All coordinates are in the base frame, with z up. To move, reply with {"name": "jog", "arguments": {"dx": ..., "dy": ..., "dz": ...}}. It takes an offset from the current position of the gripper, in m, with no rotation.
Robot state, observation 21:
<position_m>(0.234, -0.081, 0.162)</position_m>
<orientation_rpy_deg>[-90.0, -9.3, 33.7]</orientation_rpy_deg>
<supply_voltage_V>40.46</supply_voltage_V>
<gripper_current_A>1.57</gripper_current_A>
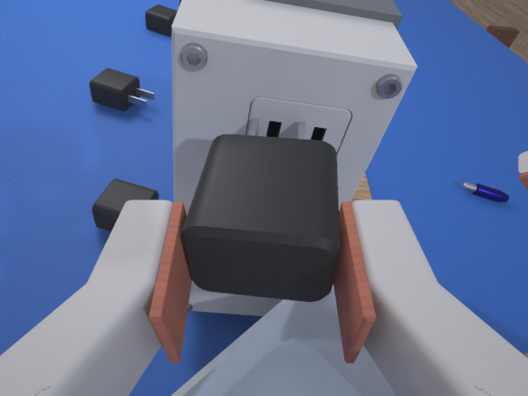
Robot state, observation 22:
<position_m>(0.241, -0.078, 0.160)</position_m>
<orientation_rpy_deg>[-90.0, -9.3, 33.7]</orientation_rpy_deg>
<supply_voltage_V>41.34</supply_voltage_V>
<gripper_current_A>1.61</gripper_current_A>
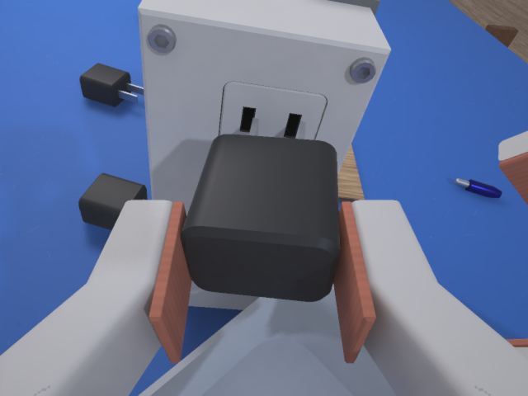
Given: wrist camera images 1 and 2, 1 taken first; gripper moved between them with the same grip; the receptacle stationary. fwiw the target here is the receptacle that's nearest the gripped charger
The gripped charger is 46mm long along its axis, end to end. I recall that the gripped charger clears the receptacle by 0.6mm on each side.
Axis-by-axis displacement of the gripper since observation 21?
(0.007, 0.003, -0.002)

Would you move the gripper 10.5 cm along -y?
{"name": "jog", "arguments": {"dx": 0.000, "dy": -0.105, "dz": 0.000}}

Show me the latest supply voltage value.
41.34 V
